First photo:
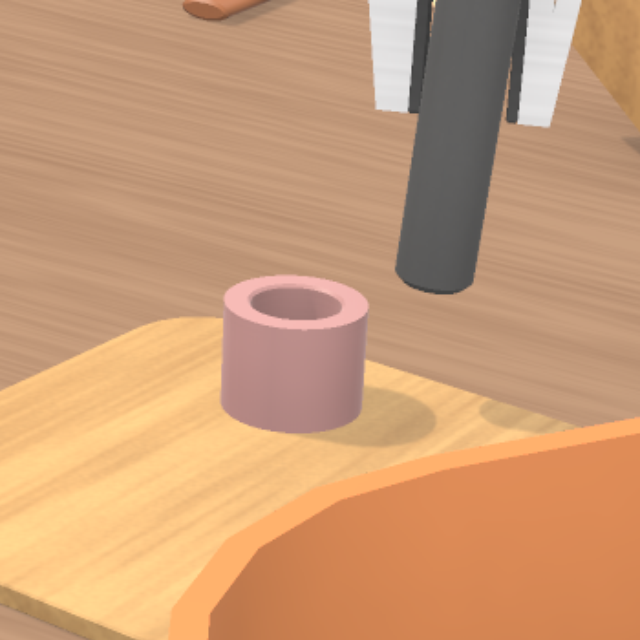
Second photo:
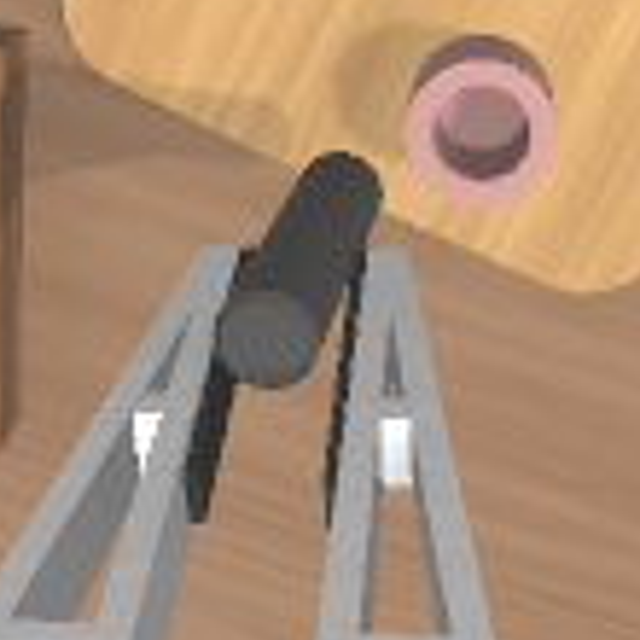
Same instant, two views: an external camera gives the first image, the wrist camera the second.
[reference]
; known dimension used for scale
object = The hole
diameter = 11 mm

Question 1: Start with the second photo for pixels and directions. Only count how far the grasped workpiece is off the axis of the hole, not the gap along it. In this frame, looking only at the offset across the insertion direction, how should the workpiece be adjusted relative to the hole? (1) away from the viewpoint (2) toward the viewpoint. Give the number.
2
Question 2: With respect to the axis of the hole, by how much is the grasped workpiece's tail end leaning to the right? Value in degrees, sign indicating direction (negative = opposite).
-4
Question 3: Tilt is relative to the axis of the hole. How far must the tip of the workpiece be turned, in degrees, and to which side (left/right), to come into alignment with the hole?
4 degrees, left
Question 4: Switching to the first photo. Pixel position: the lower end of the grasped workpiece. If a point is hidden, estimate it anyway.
[433, 281]
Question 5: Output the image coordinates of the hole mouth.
[296, 301]
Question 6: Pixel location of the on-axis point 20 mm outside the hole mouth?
[304, 141]
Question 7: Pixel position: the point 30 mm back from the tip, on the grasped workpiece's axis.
[471, 42]
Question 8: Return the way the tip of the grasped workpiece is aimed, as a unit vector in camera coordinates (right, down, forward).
[-0.16, 0.88, 0.44]
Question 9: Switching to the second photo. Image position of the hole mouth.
[481, 134]
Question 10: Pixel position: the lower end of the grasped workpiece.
[341, 189]
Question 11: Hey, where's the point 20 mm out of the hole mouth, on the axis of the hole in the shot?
[481, 189]
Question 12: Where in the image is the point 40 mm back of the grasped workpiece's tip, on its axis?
[271, 328]
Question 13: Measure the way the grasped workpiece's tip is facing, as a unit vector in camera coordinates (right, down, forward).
[0.09, -0.22, 0.97]
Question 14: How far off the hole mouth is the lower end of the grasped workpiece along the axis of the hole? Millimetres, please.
2.1 mm
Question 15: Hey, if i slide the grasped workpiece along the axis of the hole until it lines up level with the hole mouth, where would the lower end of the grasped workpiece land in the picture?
[343, 184]
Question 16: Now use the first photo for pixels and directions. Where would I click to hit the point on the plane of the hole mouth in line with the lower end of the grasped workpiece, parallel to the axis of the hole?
[431, 297]
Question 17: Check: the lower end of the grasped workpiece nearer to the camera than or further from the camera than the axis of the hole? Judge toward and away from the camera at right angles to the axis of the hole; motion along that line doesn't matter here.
further
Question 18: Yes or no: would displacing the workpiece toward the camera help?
Yes
